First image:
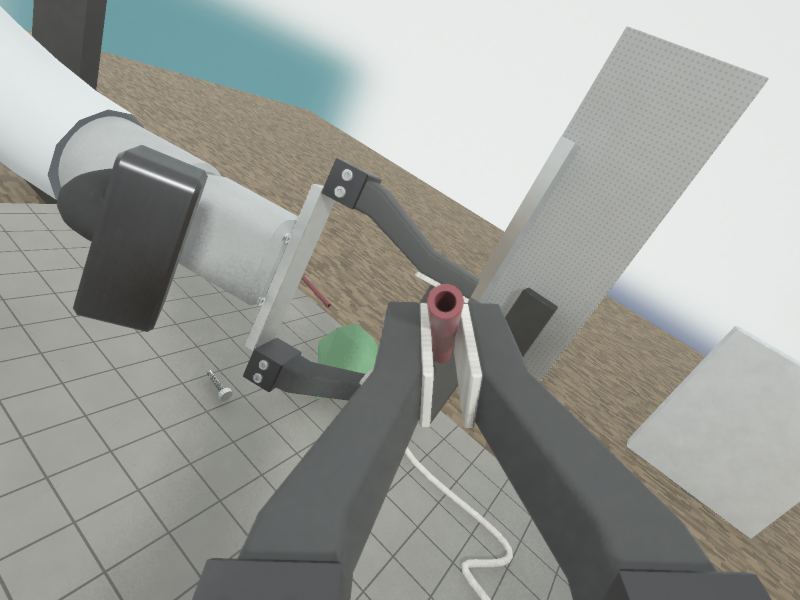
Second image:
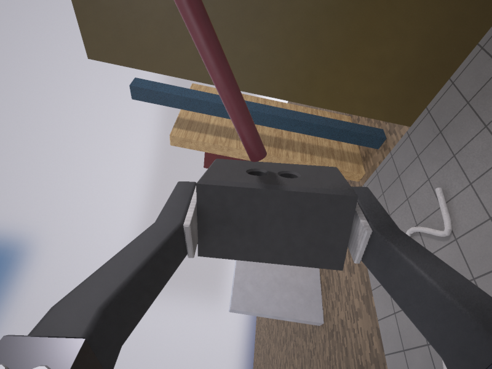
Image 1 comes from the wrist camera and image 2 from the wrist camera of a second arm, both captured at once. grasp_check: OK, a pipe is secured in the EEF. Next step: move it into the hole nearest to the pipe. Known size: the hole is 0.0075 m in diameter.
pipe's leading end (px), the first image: (441, 355)
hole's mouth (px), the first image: (441, 349)
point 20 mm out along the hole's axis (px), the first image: (443, 368)
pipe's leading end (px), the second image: (258, 156)
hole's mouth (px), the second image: (257, 172)
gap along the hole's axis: 6.5 mm
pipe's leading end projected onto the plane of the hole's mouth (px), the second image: (257, 172)
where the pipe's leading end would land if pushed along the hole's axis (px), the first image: (441, 349)
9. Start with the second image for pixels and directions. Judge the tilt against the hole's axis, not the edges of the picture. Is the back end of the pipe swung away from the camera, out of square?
No
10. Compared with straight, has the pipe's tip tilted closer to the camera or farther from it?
Farther from the camera.
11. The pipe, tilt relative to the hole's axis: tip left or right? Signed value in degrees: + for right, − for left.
24
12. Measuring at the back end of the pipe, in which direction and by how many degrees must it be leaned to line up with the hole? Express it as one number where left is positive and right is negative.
-24°
